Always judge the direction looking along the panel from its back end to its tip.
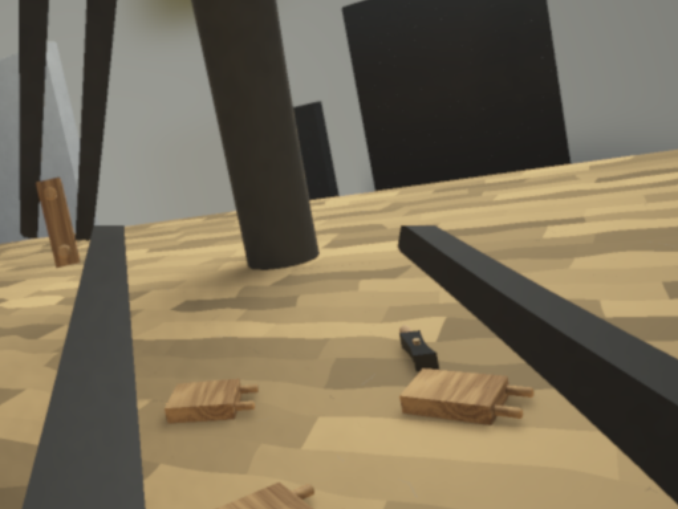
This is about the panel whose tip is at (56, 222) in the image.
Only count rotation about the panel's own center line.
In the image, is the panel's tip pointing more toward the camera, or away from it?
toward
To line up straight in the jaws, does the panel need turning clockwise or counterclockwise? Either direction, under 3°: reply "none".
counterclockwise
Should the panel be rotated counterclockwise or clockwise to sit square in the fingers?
counterclockwise
